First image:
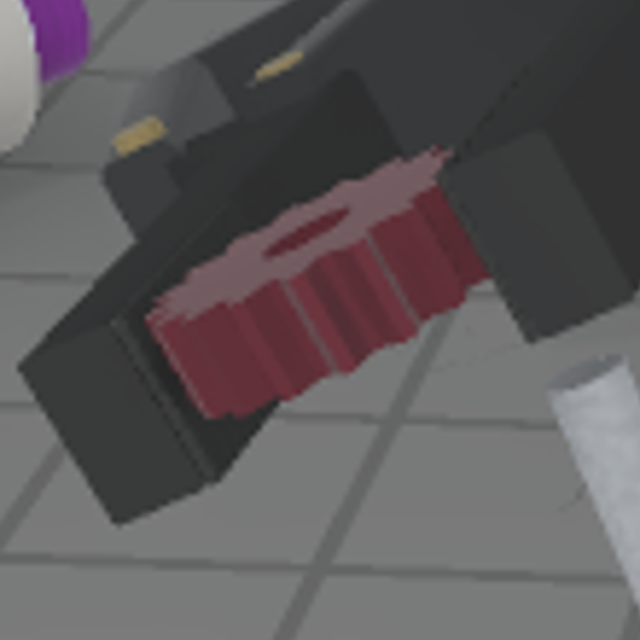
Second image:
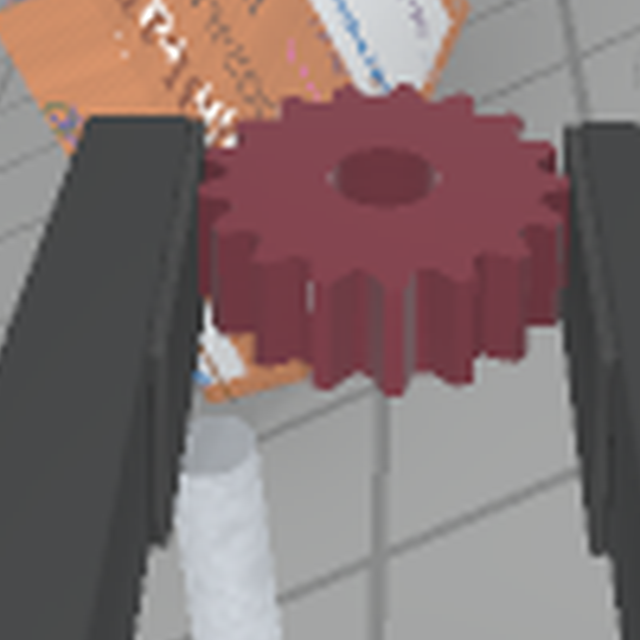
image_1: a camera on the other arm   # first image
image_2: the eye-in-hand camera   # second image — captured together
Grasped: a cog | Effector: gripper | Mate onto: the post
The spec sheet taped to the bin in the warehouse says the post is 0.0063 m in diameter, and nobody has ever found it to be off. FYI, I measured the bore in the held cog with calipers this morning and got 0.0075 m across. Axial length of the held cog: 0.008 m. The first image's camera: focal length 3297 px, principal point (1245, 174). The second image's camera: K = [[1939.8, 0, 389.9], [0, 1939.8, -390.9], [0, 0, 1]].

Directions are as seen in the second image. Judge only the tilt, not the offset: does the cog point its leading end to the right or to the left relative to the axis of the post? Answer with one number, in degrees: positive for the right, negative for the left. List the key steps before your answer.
Leading end at (382, 275)
10 mm back along its center line: (384, 150)
If it were straight, that would be at (369, 152)
The difference has a component of 14.7 px to the right
At about 14.39 px/mm, that's 14.7 / 14.39 = 1.0 mm
Its back end leans asin(1.0 / 10) = 6° that way, so its leading end points to the left
Final answer: -6

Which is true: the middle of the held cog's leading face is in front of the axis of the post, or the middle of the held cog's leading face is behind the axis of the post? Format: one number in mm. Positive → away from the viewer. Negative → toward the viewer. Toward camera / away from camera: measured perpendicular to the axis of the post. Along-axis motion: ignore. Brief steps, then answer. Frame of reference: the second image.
The second image: leading end at (382, 275), post at (211, 445)
The first image: leading end at (360, 325), post at (584, 373)
Let g be the gap along the axis, d the offset away from the second image's camera, and s the offset to the right in the second image
s ≈ 13.4 mm
In the second image it looks 8.8 mm out along the axis: 0.78 g + 0.63 d - 0.04 s = 8.8
In the first image it looks 9.7 mm out along the axis: 0.96 g - 0.26 d + 0.05 s = 9.7
Solving: g = 10.0 mm, d = 2.4 mm
Final answer: 2.4
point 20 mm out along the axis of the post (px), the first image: (481, 133)
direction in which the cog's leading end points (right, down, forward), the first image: [0.42, 0.86, 0.28]
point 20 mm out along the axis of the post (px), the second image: (178, 199)
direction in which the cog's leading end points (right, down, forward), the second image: [-0.01, 0.96, 0.27]
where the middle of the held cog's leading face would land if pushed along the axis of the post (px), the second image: (394, 394)
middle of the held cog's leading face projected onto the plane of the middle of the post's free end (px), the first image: (413, 444)
